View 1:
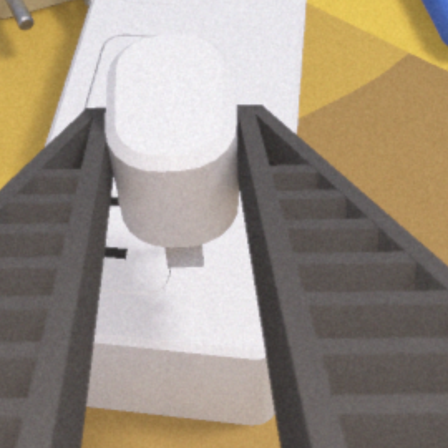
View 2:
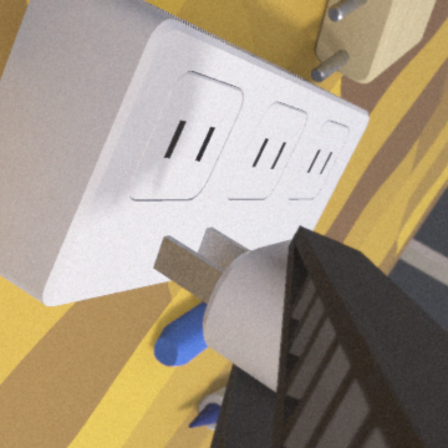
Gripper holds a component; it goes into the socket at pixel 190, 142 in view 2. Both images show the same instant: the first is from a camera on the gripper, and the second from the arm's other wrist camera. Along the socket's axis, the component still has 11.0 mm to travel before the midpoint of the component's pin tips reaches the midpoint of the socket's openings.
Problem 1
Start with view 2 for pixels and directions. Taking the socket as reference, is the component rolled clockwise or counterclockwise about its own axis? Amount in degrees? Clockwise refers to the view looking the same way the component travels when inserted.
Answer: 8.6° counterclockwise

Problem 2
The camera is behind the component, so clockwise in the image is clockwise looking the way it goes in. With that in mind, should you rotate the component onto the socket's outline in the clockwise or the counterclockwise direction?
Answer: Rotate it in the clockwise direction.

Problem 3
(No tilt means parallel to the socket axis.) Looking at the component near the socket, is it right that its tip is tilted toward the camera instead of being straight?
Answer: No

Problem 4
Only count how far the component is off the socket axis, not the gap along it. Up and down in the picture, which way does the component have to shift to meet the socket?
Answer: Up

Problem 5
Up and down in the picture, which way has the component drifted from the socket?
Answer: Down

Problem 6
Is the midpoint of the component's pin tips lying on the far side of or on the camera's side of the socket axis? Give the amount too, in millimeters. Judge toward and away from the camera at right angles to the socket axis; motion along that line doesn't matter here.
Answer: 5.9 mm to the camera's side

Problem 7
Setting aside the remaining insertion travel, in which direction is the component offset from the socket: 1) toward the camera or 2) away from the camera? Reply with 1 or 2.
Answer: 1
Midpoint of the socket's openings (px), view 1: (113, 226)
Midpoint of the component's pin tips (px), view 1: (184, 233)
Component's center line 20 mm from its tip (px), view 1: (177, 165)
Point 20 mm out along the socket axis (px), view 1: (104, 153)
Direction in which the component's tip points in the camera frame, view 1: [0.10, 0.64, 0.76]
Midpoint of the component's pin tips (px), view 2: (181, 245)
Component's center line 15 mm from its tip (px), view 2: (248, 287)
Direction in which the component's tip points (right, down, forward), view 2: [-0.80, -0.50, 0.33]
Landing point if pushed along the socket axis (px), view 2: (132, 216)
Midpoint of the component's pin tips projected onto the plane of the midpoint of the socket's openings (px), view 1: (186, 272)

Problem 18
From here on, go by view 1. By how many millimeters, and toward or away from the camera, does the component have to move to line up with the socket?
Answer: 12.6 mm away from the camera.

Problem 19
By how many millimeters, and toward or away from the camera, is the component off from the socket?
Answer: 12.6 mm toward the camera.
